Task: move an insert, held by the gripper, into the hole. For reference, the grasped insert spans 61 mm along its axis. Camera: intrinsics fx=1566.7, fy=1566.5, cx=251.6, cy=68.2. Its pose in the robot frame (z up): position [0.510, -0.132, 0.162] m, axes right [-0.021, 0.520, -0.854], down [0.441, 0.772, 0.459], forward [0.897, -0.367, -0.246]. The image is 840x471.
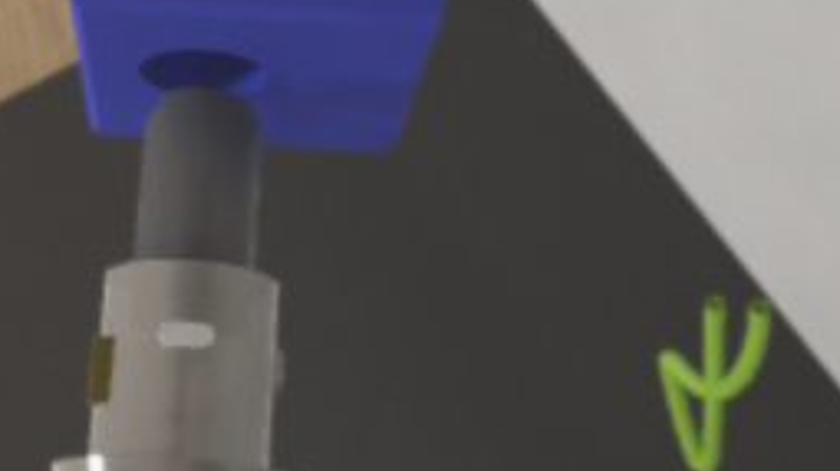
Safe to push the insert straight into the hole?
Yes. It's lined up and straight, so guide it straight in.
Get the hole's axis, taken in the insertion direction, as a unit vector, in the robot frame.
[-0.07, -0.82, -0.56]
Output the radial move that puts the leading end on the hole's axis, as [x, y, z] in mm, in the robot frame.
[-0.3, -0.1, 0.3]
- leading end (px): (206, 103)
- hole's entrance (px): (203, 74)
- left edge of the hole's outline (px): (138, 70)
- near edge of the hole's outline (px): (205, 49)
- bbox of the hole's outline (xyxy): [139, 49, 268, 98]
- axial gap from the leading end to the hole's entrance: 2 mm
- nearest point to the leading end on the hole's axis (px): (201, 101)
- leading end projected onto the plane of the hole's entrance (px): (207, 76)
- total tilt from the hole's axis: 0 degrees
